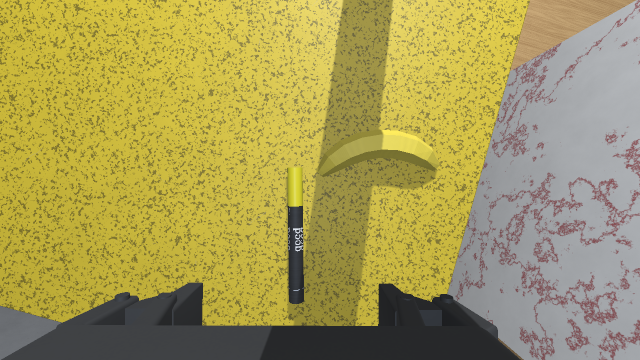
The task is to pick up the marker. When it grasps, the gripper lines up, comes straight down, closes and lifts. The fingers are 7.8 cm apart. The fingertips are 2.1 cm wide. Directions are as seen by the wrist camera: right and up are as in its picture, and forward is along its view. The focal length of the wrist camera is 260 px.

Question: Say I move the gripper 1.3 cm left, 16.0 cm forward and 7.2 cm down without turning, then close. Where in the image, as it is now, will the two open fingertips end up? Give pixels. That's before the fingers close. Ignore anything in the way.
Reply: (258, 301) and (331, 301)

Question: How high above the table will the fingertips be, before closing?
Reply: 0.7 cm

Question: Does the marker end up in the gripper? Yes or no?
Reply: Yes
